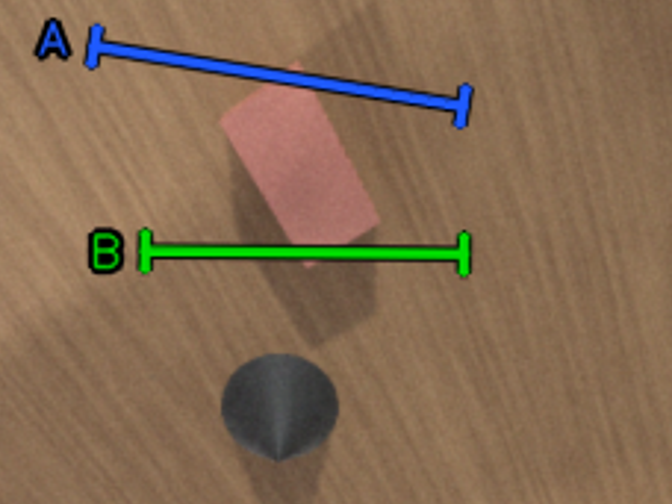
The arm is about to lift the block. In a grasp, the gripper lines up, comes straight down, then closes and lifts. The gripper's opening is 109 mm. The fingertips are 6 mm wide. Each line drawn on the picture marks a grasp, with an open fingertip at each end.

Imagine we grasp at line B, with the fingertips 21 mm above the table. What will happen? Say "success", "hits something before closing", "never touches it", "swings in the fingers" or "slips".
never touches it
